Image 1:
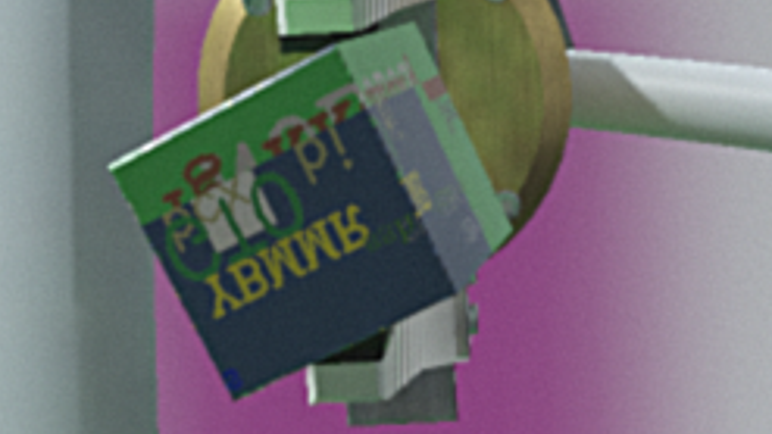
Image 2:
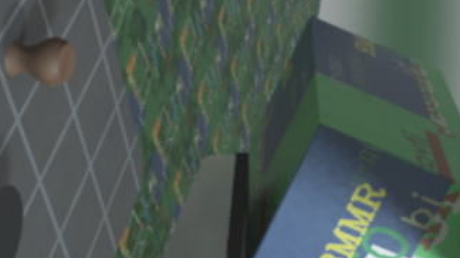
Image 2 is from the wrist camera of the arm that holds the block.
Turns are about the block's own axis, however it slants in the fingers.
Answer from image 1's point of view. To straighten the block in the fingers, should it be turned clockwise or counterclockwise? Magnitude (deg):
Clockwise, 24 deg
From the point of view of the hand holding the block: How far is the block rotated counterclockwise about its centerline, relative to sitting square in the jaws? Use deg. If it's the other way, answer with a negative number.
-24
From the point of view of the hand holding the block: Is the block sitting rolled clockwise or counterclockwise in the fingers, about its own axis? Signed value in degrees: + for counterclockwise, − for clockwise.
-24
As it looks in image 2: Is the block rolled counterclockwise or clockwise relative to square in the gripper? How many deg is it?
Clockwise, 24 deg
